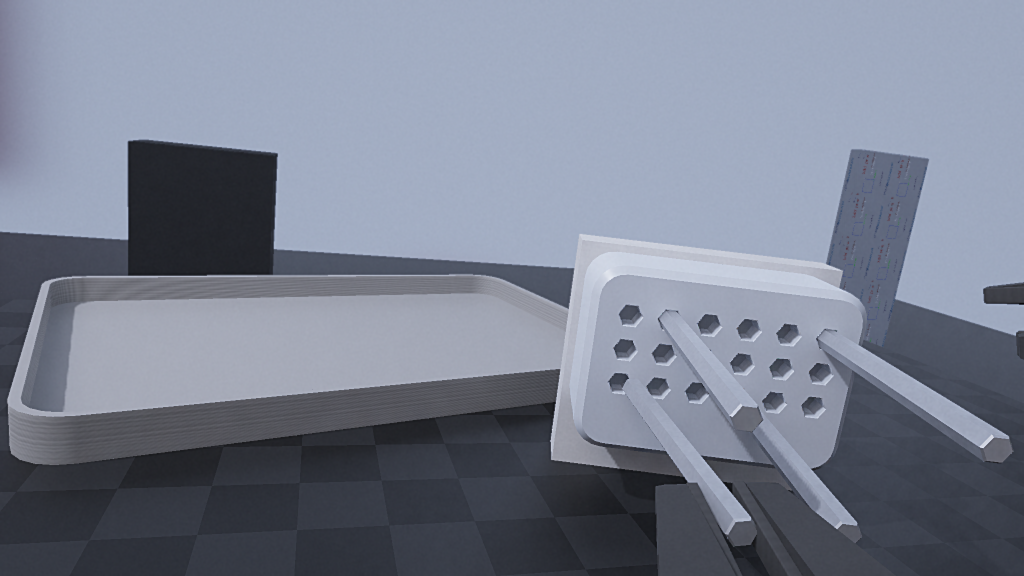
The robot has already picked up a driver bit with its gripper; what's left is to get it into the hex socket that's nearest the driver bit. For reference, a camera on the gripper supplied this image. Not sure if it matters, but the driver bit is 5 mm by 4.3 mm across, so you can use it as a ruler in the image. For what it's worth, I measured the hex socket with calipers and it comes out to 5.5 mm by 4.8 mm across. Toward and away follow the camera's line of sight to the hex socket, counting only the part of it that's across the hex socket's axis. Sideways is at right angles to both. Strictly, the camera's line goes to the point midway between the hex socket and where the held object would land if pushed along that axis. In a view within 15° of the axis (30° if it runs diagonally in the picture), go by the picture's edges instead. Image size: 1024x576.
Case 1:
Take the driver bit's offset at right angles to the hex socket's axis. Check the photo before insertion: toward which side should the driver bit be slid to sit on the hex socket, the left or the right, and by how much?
The left, 2.4 mm
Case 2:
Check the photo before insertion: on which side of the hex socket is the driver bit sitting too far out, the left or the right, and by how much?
The right, 2.4 mm
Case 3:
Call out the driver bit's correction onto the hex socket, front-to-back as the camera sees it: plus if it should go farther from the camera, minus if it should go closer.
-1.2 mm
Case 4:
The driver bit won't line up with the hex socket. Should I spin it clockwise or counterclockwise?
Spin it 9.7° clockwise.
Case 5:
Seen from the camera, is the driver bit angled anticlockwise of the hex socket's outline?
Yes
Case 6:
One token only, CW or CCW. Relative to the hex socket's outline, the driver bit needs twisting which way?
CW
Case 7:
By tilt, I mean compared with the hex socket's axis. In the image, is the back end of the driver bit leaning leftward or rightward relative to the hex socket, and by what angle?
Rightward, 6.1°
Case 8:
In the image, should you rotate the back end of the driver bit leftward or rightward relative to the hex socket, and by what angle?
Leftward, 6.1°
